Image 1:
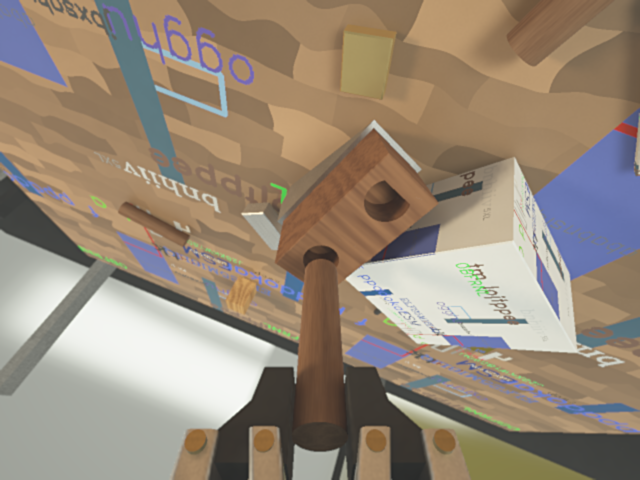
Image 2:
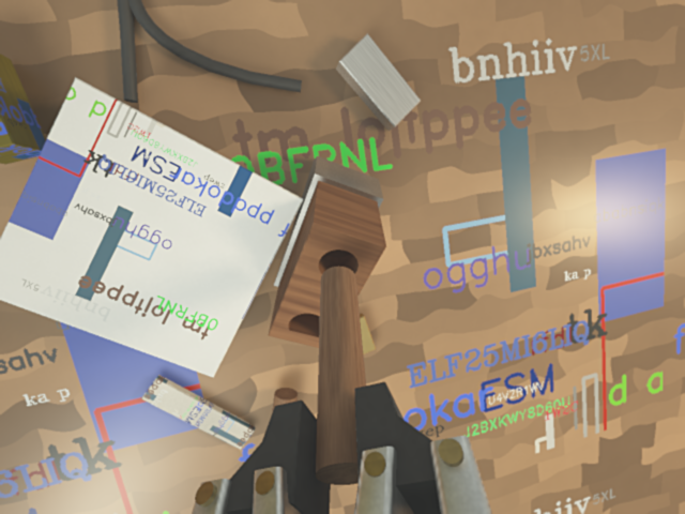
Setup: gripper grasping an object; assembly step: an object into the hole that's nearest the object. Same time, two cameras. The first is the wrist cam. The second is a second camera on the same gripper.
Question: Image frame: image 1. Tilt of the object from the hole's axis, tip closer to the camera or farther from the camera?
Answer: farther

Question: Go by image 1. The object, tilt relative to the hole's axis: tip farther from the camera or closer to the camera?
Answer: farther

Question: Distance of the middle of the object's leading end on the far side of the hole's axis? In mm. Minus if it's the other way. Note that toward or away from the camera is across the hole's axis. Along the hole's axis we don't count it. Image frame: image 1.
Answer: -0.1

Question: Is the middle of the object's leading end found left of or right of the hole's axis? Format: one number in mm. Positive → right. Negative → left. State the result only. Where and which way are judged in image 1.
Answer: +0.1
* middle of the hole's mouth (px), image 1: [320, 260]
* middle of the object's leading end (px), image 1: [321, 272]
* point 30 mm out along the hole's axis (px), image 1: [320, 305]
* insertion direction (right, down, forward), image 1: [0.00, -0.54, 0.84]
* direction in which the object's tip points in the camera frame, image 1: [0.01, -0.51, 0.86]
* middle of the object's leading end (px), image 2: [338, 279]
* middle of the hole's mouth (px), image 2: [338, 265]
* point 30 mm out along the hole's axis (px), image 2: [338, 317]
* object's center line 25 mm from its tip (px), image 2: [340, 327]
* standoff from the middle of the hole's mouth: 9.2 mm
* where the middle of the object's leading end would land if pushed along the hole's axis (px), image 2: [338, 266]
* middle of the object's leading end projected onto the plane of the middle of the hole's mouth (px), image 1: [321, 260]

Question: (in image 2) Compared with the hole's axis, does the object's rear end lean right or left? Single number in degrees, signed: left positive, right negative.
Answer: -1

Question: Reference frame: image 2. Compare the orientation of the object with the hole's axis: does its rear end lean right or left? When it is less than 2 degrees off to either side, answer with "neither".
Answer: neither
